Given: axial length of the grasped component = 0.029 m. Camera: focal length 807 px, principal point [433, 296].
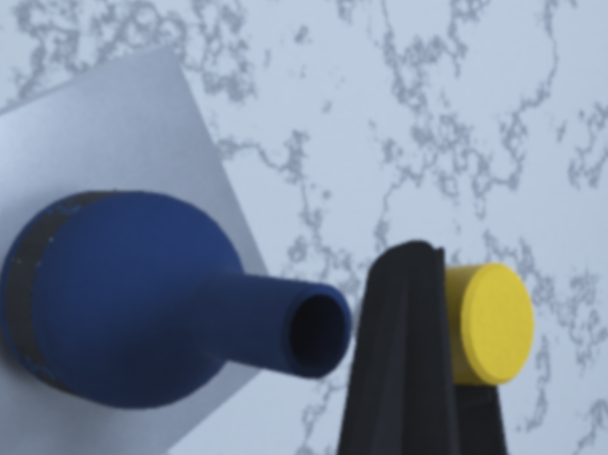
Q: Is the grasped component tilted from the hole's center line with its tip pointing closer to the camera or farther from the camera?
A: Farther
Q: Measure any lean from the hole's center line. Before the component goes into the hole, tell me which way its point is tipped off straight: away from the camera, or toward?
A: Away
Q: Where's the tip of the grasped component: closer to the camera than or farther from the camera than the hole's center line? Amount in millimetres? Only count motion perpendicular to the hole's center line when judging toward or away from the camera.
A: 2.4 mm farther
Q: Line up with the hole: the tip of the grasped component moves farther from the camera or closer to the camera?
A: Closer
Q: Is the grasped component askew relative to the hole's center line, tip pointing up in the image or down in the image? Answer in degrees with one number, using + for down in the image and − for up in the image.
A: +7
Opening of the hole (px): [318, 331]
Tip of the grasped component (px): [377, 326]
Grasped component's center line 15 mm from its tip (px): [438, 324]
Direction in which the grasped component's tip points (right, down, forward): [-0.77, 0.04, 0.64]
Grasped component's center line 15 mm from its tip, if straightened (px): [440, 336]
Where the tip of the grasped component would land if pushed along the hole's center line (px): [329, 318]
